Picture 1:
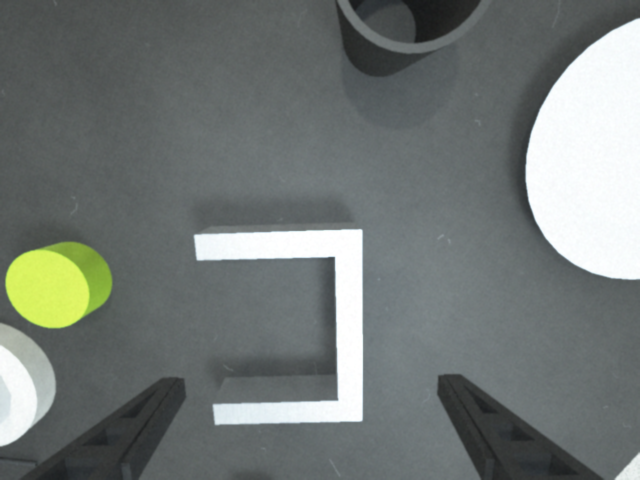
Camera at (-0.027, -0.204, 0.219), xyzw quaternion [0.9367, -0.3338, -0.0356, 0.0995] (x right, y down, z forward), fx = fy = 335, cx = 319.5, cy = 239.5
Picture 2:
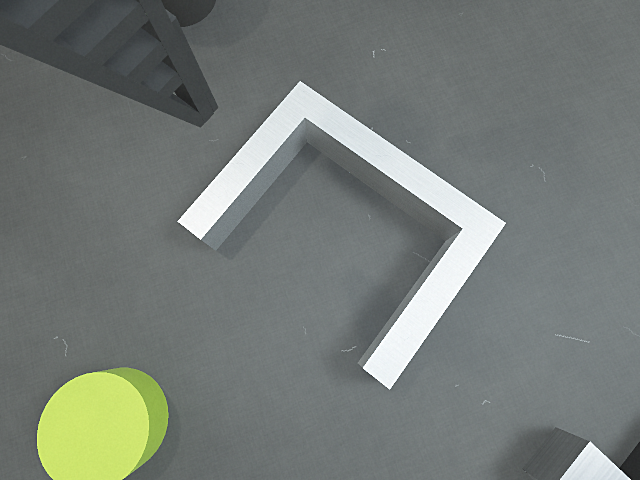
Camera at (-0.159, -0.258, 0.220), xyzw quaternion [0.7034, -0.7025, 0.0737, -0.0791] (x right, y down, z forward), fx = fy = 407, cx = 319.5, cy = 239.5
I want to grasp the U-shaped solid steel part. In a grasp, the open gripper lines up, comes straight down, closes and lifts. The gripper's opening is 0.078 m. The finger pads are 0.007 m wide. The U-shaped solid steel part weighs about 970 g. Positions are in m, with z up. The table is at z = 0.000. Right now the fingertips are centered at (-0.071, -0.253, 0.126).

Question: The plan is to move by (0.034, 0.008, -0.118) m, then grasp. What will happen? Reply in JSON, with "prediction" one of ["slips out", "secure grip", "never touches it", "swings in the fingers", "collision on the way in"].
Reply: {"prediction": "collision on the way in"}

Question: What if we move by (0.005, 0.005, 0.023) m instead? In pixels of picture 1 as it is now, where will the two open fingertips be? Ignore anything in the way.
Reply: (147, 424) and (474, 420)

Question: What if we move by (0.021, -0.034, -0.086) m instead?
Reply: (312, 311) and (449, 309)

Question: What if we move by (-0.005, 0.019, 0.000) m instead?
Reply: (132, 353) and (388, 350)

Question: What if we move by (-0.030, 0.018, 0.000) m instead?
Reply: (76, 402) and (324, 399)
